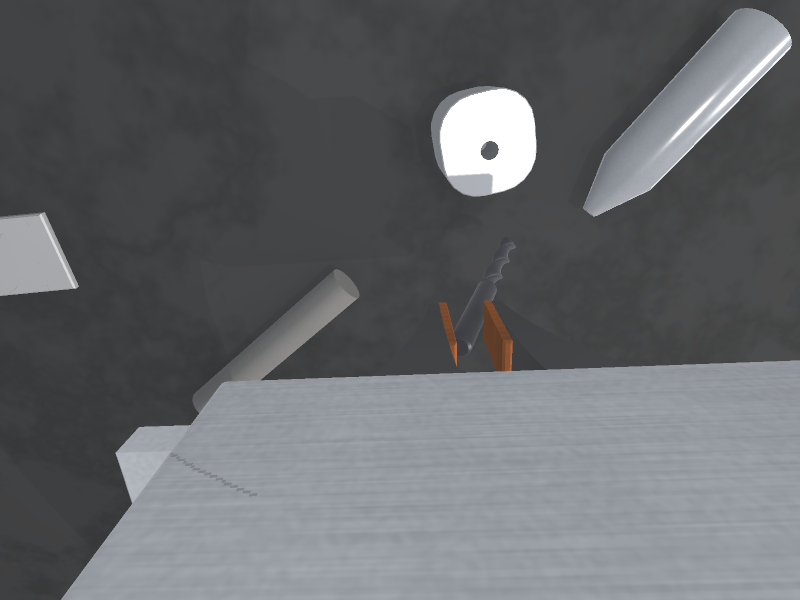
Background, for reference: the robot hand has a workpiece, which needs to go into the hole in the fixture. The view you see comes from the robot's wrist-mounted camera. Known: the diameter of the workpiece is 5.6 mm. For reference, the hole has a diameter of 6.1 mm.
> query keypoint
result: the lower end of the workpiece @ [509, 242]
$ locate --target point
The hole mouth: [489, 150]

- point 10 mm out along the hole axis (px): [496, 155]
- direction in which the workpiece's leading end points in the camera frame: [0.36, -0.44, 0.82]
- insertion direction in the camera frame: [-0.04, -0.46, 0.89]
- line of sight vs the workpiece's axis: 20.5°
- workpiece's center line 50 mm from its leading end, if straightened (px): [559, 306]
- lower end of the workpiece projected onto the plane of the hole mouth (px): [507, 240]

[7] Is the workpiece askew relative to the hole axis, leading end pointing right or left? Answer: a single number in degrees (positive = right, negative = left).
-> +23.8

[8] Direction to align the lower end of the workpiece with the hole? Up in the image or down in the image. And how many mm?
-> up, 31.8 mm

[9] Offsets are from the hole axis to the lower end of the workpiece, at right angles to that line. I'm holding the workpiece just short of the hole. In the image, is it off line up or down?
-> down

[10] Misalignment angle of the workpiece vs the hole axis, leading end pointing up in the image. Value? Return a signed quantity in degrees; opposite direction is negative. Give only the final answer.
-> +0.6

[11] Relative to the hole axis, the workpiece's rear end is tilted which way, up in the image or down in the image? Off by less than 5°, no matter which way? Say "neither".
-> neither
